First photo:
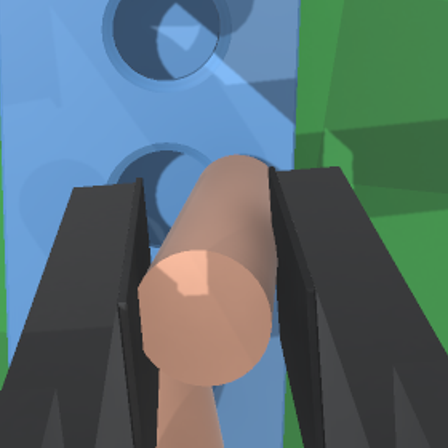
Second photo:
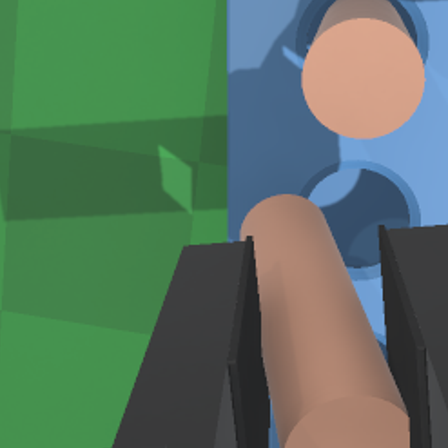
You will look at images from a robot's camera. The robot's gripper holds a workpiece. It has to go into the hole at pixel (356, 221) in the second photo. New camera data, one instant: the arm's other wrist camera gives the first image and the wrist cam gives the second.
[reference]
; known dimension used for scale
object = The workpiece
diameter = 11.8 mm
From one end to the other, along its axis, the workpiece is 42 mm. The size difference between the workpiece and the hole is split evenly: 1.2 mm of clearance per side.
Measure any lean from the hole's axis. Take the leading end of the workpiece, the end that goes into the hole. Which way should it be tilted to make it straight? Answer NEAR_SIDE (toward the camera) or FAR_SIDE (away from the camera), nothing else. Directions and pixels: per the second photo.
FAR_SIDE
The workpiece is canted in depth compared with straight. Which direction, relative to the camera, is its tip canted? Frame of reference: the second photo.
Toward the camera
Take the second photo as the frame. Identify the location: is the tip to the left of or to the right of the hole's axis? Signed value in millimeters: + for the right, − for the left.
-9.4
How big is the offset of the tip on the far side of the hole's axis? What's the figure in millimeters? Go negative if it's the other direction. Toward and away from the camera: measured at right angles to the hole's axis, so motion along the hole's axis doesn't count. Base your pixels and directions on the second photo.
+2.4
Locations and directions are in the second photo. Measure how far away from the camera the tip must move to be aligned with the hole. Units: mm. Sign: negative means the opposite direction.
-2.4
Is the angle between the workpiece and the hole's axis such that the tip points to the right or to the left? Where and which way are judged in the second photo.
left
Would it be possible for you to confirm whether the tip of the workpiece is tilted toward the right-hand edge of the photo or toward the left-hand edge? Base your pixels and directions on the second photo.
It is tilted toward the left-hand edge.
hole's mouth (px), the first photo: (165, 202)
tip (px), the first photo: (238, 198)
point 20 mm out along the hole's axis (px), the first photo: (176, 266)
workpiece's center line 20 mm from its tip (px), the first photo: (224, 242)
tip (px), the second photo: (284, 234)
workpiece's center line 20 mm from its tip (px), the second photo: (308, 315)
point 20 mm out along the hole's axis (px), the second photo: (356, 280)
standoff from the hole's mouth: 2.5 mm
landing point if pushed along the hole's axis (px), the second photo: (285, 228)
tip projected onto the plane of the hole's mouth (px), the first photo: (235, 191)
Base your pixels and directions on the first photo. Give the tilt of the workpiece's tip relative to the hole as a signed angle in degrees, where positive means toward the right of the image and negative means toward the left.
+10°
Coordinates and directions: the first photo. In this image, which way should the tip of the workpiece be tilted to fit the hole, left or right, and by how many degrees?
Left, 10 degrees
